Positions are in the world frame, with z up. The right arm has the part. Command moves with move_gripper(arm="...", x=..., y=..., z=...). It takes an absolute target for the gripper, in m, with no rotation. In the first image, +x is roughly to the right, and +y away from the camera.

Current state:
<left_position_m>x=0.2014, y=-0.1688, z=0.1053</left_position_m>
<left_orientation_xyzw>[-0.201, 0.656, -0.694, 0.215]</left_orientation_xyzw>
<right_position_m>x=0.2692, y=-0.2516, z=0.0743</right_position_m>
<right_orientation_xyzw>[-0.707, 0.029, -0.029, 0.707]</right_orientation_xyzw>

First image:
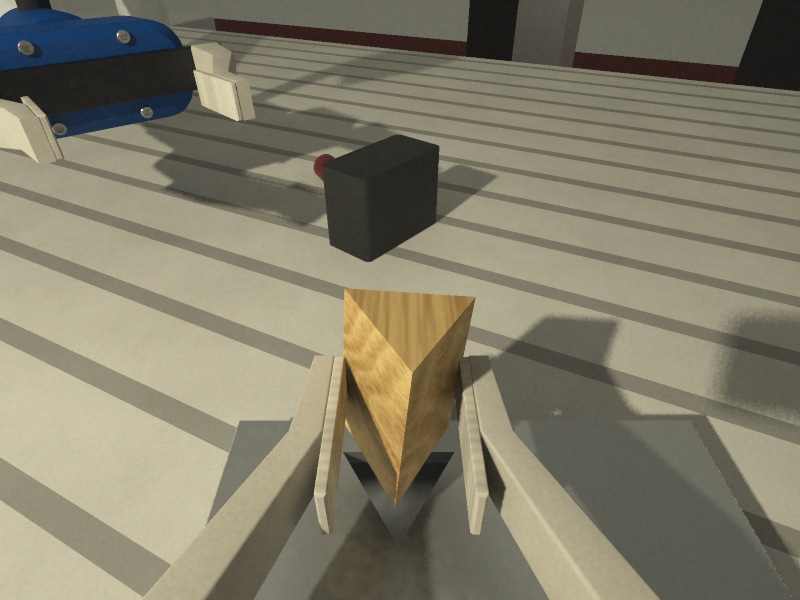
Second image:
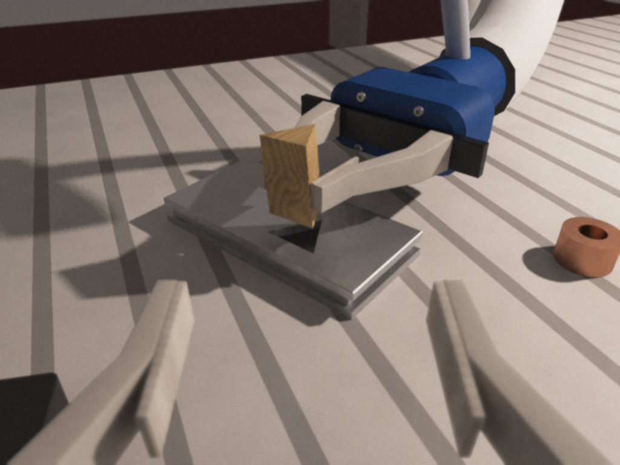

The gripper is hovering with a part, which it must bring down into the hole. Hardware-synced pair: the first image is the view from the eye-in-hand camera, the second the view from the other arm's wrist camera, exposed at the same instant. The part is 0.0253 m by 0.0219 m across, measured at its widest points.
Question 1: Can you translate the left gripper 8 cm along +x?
move_gripper(arm="left", x=0.2814, y=-0.1688, z=0.1053)
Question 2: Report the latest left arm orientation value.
[-0.201, 0.656, -0.694, 0.215]
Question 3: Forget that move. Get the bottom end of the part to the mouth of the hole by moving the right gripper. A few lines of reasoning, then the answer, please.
Now at x=0.2692, y=-0.2516, z=0.0743
Move by x=0.0006, y=-0.0004, z=-0.0119
x: 0.2692 + 0.0006 = 0.2698
y: -0.2516 - 0.0004 = -0.2520
z: 0.0743 - 0.0119 = 0.0624
=> move_gripper(arm="right", x=0.2698, y=-0.2520, z=0.0624)
